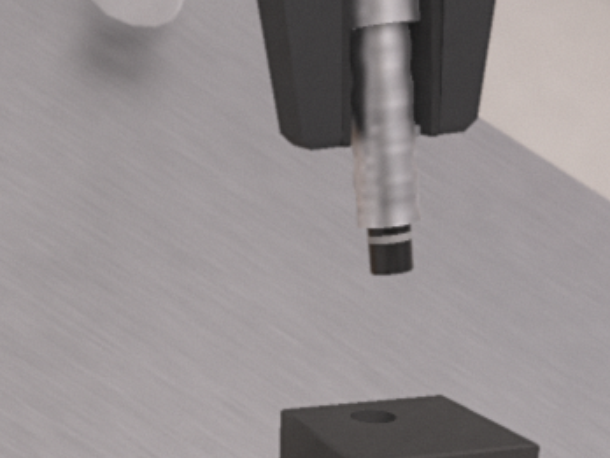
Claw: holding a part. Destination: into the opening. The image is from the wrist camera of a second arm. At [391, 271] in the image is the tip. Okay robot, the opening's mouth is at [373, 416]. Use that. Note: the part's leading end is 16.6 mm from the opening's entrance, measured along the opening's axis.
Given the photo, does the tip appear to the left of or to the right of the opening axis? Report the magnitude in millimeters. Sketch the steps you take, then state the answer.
Tip at [391, 271], opening at [373, 416]
Gap along the axis ≈ 16.6 mm
Pushed straight in, it lands at [382, 422]
Its miss has a component of 9.0 px to the right
Scale that way ≈ 9.05 px/mm
Offset = 9.0 / 9.05 = 1.0 mm
Answer: Right, 1.0 mm
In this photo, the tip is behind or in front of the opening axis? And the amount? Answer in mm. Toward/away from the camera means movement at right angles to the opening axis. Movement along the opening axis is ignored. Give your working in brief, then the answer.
Tip at [391, 271], opening at [373, 416]
Gap along the axis ≈ 16.6 mm
Pushed straight in, it lands at [382, 422]
Its miss has a component of 5.1 px toward the viewer
Scale that way ≈ 2.58 px/mm
Offset = 5.1 / 2.58 = 2.0 mm
Answer: In front, 2.0 mm
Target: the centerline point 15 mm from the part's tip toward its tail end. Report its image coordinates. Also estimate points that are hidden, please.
[381, 122]
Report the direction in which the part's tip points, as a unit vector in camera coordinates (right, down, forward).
[0.13, 0.93, 0.34]
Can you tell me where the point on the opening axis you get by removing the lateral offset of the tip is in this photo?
[382, 268]
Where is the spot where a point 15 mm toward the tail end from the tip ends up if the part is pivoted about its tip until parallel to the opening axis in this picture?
[401, 121]
